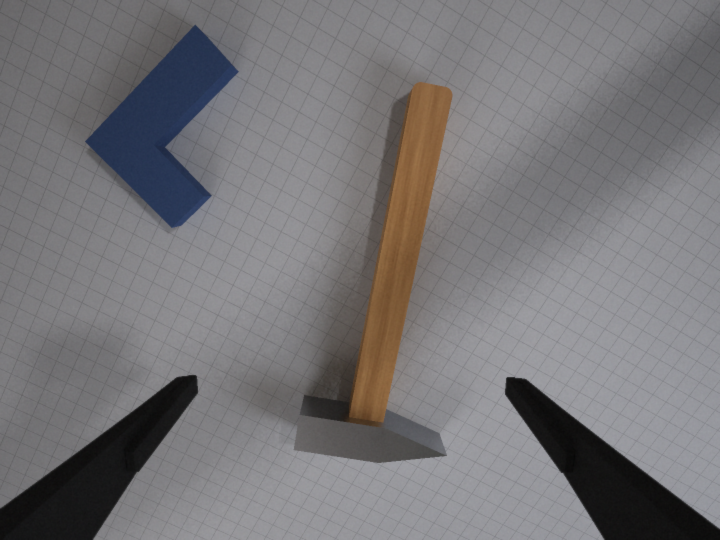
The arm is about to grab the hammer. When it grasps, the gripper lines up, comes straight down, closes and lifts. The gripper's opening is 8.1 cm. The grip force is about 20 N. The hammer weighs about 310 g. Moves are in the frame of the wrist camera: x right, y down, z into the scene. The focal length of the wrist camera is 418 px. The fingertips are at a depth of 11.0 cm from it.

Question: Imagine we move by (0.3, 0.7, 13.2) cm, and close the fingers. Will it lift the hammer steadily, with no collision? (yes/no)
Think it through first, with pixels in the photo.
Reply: Open fingertips: (291, 334) and (431, 335)
Their height above the table: 0.7 cm
Way in: clear.
The fingers overlap it by 1.0 cm from their tips.
Width at the pads: 1.9 cm
Once gripped, the pads press on it head-on.
Weight: about 310 g
Center of mass: (361, 411), 4.7 cm horizontally from the middle of where it's gripped
The pads can hold that.
Answer: yes

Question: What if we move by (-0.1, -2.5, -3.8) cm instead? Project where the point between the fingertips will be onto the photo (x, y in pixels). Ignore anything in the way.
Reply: (339, 302)

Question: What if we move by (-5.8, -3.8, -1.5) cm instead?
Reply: (98, 235)
